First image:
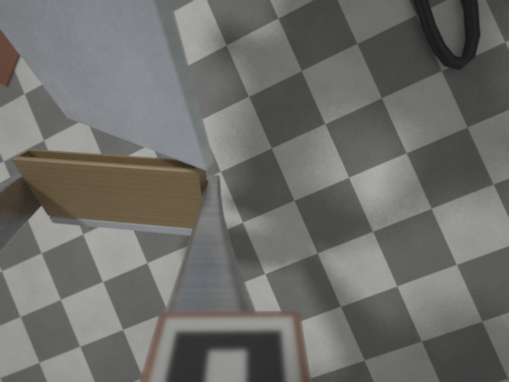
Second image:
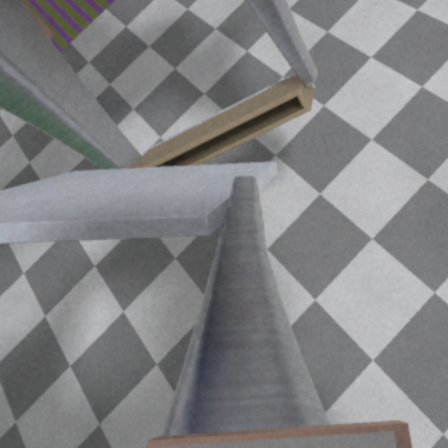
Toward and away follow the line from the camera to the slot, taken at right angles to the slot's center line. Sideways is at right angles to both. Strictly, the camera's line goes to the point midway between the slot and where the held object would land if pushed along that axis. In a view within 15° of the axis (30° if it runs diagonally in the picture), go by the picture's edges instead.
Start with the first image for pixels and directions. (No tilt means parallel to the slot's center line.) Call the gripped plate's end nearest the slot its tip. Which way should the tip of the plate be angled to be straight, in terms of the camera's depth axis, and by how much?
Toward the camera, 10°
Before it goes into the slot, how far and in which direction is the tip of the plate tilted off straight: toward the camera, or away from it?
10° away from the camera
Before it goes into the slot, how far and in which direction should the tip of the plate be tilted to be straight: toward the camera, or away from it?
10° toward the camera
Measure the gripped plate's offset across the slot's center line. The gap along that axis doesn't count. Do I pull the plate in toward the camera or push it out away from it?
Push it out away from the camera, 5 mm.
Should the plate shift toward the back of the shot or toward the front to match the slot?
Toward the back
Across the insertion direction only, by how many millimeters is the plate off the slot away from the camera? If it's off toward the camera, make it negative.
-5 mm
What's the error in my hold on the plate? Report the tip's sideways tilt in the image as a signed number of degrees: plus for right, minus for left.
11°
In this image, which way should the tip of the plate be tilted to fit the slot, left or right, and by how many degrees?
Left, 11 degrees
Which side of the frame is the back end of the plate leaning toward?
Left
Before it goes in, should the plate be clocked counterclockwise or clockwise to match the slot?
counterclockwise
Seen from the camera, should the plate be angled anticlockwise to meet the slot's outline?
Yes
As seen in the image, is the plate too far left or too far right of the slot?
Too far right
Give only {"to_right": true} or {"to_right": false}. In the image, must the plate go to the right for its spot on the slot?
{"to_right": false}
